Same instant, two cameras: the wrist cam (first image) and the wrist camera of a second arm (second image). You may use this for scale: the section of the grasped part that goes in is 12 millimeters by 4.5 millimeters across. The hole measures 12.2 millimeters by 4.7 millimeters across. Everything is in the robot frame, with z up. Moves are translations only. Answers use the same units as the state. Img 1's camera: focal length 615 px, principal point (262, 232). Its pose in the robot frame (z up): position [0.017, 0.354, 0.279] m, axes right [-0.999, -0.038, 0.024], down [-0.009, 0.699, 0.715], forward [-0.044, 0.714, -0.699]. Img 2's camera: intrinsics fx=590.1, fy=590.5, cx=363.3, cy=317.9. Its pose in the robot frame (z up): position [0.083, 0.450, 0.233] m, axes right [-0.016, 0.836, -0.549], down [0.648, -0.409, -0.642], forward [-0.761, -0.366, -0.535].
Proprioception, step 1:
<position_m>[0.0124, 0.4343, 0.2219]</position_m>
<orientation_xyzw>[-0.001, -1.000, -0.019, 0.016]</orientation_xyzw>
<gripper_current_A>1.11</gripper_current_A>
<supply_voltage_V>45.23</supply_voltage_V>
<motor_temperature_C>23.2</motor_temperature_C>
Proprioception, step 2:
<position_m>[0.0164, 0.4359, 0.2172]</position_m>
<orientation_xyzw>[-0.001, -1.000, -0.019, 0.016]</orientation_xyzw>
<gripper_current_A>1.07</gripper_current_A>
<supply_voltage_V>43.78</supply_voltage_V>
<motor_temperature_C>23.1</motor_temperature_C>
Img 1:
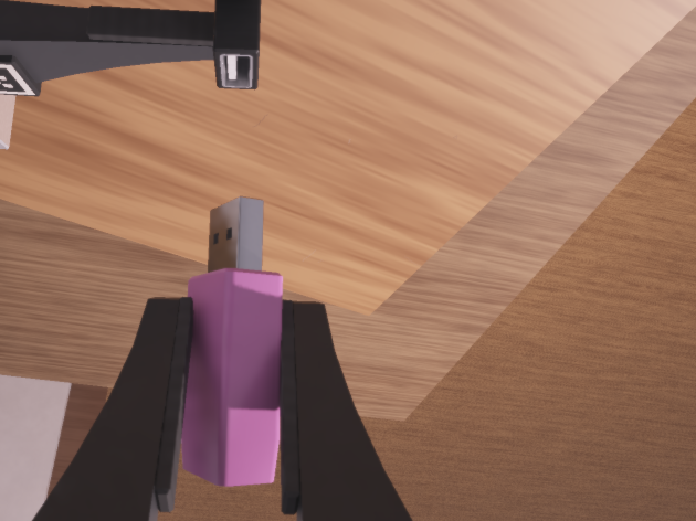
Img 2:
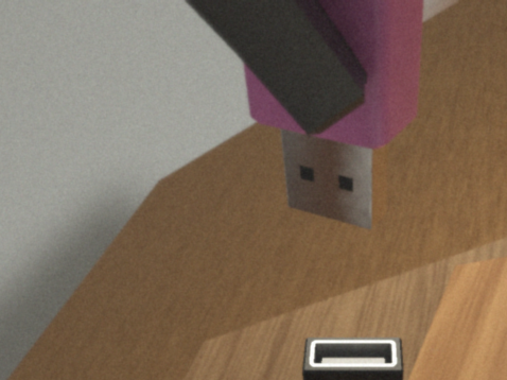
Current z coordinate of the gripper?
0.2172 m

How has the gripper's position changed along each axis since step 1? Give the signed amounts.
[0.0040, 0.0016, -0.0047]

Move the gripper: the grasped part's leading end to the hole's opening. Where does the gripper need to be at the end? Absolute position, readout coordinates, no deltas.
[0.0165, 0.4237, 0.1954]

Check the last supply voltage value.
43.78 V
